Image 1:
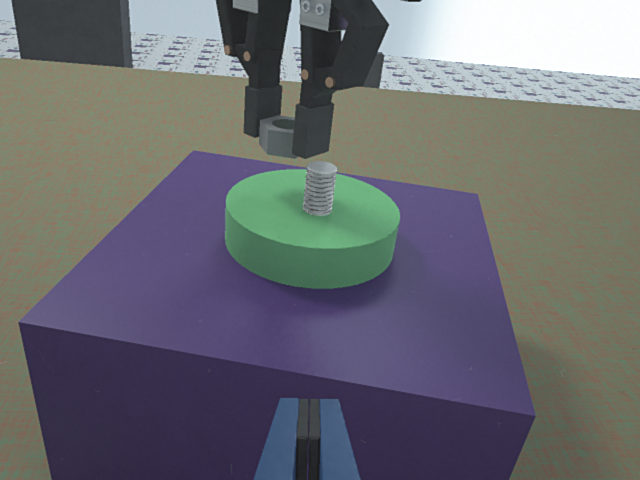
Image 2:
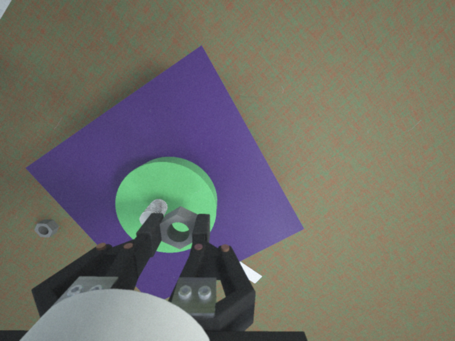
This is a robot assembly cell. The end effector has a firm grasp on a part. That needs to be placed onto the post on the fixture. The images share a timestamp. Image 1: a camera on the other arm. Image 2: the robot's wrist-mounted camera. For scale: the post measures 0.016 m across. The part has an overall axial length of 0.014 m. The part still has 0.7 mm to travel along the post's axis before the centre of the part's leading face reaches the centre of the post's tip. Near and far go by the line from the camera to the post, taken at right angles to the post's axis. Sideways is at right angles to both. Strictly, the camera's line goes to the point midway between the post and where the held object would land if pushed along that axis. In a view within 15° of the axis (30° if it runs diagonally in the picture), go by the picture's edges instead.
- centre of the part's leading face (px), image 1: (285, 148)
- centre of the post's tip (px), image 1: (322, 166)
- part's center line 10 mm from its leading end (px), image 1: (287, 130)
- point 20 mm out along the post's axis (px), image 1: (326, 128)
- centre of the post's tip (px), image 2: (149, 220)
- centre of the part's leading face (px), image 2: (182, 222)
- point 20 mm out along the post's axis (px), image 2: (137, 235)
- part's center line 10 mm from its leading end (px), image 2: (179, 229)
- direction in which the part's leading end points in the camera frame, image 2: [-0.01, -0.27, 0.96]
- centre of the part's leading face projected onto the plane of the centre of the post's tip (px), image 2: (182, 222)
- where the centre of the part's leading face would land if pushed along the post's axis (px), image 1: (285, 149)
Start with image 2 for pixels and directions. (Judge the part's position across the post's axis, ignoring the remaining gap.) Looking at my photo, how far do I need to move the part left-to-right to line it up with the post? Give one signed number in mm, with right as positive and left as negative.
-24 mm
